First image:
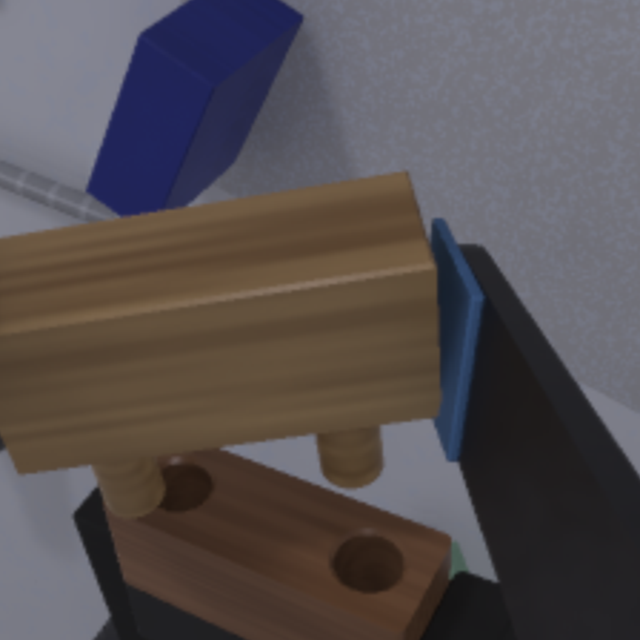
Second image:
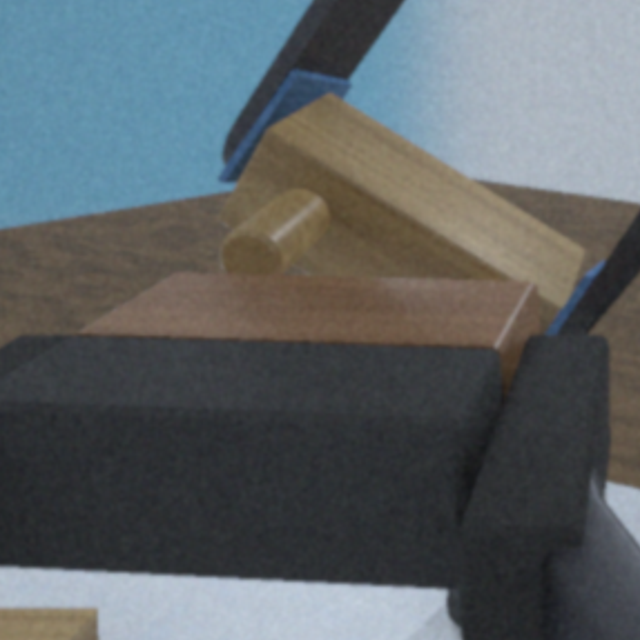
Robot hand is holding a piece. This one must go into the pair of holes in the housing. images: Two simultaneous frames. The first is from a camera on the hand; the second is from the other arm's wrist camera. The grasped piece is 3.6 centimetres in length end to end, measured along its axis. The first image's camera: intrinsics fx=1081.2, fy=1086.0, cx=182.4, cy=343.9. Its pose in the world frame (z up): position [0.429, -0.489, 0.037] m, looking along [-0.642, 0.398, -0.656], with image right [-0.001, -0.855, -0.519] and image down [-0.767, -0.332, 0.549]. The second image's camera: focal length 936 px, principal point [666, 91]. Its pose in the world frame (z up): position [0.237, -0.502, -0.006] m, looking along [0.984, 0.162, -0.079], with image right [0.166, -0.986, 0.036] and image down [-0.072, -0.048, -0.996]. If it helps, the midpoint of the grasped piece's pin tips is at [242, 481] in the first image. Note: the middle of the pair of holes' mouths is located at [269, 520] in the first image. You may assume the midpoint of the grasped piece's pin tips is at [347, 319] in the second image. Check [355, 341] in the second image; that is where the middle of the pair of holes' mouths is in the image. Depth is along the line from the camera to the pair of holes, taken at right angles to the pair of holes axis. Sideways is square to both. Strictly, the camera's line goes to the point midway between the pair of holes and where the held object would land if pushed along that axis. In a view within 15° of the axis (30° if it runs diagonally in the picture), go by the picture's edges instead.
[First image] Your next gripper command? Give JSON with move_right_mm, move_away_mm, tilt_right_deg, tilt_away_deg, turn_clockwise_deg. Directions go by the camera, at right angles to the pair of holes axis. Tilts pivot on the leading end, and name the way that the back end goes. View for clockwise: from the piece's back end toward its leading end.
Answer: {"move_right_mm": 2.6, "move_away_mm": -1.8, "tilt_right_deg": 3, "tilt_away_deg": 2, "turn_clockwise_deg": 33}

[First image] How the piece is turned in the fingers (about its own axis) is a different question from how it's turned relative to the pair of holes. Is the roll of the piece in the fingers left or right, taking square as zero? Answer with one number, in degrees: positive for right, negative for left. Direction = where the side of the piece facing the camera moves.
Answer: 1.2

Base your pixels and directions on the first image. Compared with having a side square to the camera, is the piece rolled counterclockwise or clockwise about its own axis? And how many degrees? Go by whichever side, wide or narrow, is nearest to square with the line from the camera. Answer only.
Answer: clockwise, 7.2 degrees
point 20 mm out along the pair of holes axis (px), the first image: [255, 402]
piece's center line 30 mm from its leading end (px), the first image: [198, 293]
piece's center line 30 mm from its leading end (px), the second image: [425, 223]
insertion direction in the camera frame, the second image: [-0.07, 0.17, -0.98]
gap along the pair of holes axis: 5.5 mm
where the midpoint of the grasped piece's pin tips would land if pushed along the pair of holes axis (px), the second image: [326, 340]
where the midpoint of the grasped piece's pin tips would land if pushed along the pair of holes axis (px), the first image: [247, 511]

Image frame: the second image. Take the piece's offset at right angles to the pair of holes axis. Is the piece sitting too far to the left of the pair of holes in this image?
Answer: Yes

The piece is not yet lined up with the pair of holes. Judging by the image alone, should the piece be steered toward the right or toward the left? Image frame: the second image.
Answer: Toward the right
